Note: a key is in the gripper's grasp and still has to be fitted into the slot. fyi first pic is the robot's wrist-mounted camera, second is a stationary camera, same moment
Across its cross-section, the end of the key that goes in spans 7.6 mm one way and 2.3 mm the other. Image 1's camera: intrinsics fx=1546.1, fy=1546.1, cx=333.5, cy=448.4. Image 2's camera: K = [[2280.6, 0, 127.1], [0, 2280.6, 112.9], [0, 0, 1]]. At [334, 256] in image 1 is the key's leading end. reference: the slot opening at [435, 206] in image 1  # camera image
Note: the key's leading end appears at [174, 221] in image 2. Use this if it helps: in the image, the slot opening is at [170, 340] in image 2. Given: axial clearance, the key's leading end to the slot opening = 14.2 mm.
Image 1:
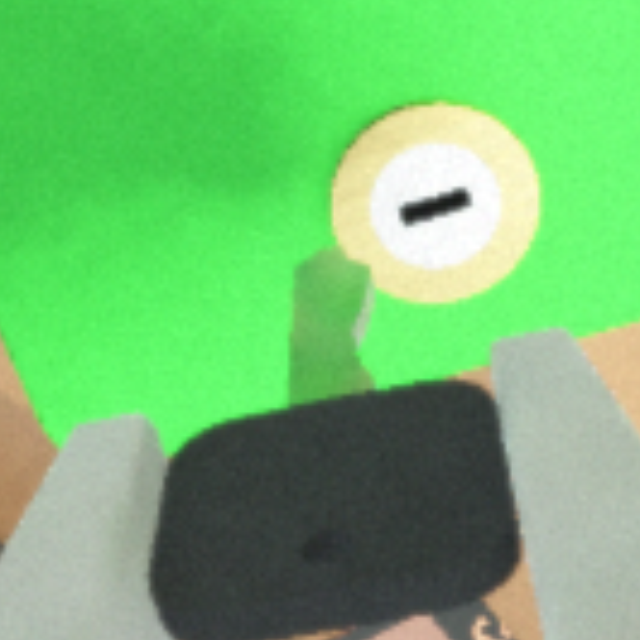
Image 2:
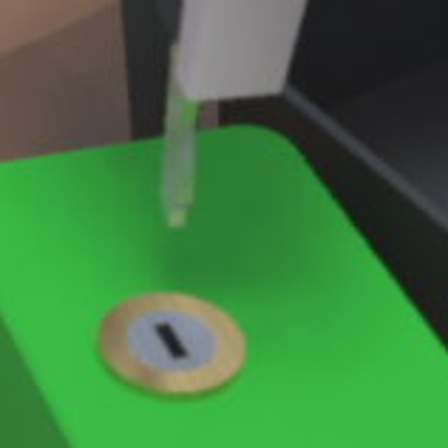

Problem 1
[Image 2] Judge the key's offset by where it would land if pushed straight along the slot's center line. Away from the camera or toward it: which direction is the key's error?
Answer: Away from the camera.

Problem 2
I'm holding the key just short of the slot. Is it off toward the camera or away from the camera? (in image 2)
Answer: It's off away from the camera.
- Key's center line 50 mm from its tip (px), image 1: [334, 549]
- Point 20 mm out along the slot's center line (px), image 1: [447, 278]
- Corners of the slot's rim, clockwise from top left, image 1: [395, 206], [468, 184], [474, 207], [402, 229]
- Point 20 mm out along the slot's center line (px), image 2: [187, 235]
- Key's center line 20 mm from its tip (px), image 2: [183, 111]
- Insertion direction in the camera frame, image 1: [0.00, -0.48, 0.88]
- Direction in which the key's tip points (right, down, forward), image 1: [0.00, -0.52, 0.86]

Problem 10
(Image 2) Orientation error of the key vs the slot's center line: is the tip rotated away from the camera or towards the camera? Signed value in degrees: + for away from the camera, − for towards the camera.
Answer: 0
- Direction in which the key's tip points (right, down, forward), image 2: [-0.06, 0.81, 0.58]

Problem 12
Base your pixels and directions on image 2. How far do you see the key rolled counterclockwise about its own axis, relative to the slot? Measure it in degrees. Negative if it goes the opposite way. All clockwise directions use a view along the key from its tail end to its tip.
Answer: -5

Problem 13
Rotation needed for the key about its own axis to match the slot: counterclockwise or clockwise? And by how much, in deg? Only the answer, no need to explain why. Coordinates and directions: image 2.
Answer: Counterclockwise, 5°

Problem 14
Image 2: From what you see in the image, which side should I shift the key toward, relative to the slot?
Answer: The right
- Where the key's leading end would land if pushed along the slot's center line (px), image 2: [163, 294]
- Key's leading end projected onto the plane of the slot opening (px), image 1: [334, 207]
